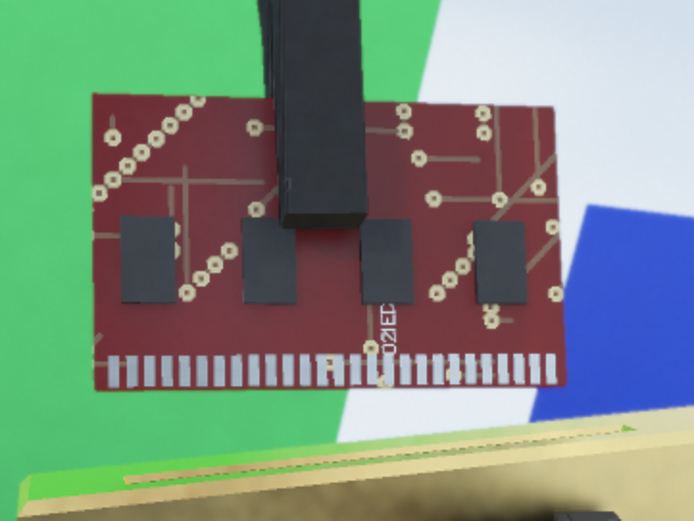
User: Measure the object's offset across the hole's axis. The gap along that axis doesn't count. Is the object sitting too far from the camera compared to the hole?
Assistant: Yes
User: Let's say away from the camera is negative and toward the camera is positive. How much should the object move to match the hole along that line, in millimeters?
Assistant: +10 mm
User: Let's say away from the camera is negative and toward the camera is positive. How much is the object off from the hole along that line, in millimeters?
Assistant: -10 mm
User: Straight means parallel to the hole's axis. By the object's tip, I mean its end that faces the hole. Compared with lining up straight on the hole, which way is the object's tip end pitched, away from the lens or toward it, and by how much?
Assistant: Toward the lens, 17°
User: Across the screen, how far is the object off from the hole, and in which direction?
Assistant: 6 mm to the left
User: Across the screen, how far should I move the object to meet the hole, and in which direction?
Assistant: 6 mm to the right
